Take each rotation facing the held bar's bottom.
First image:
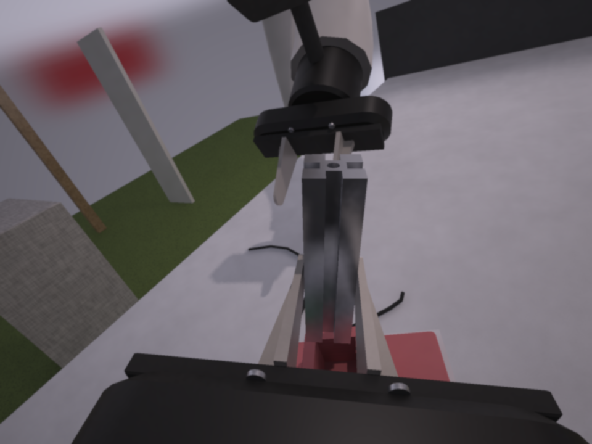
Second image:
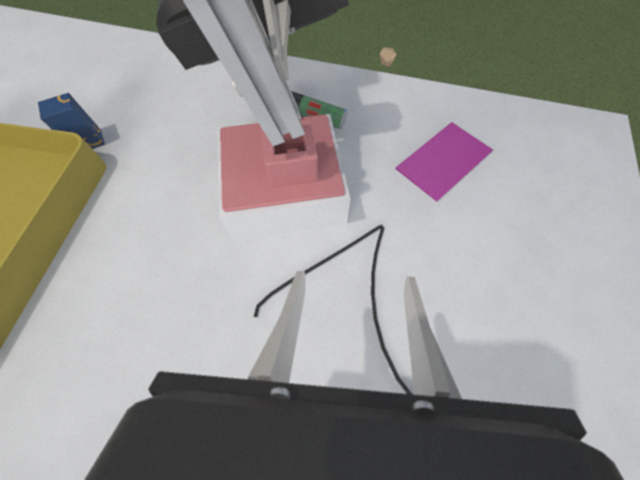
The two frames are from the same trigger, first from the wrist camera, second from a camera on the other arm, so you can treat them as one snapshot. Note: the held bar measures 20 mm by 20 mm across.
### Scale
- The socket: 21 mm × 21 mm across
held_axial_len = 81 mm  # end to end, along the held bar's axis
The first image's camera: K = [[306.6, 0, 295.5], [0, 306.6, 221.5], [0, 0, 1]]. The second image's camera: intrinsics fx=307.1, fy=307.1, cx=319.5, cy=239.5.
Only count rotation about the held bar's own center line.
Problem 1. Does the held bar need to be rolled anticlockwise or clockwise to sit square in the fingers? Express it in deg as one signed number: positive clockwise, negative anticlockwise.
-3
